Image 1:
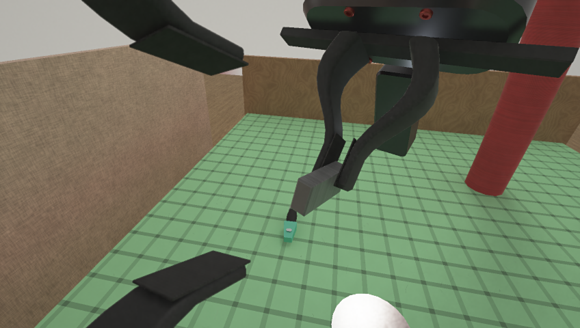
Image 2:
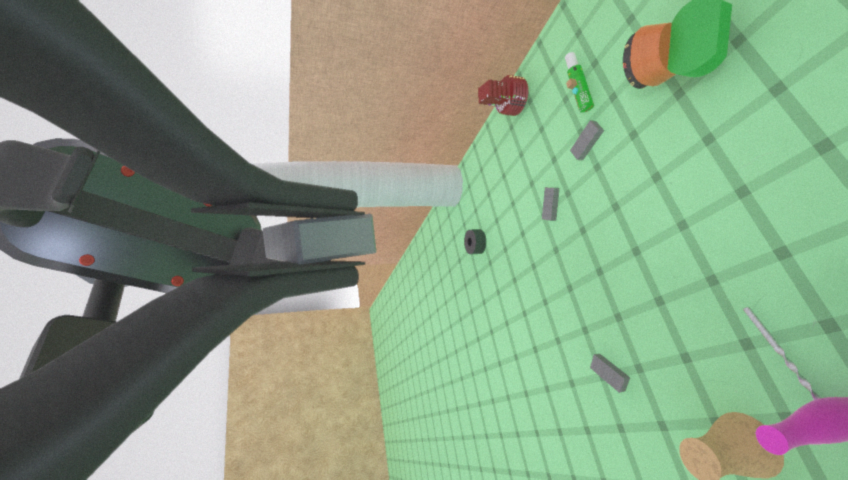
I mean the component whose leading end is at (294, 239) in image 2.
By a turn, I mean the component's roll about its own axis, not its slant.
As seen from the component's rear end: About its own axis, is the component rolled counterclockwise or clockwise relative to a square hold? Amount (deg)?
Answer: 6° counterclockwise
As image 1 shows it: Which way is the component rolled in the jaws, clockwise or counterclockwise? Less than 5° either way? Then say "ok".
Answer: clockwise
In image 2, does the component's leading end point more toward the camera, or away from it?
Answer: away
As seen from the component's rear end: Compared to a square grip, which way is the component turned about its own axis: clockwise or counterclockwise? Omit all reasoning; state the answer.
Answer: counterclockwise
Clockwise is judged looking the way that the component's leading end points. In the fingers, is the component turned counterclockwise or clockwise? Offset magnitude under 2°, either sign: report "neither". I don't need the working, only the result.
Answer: counterclockwise
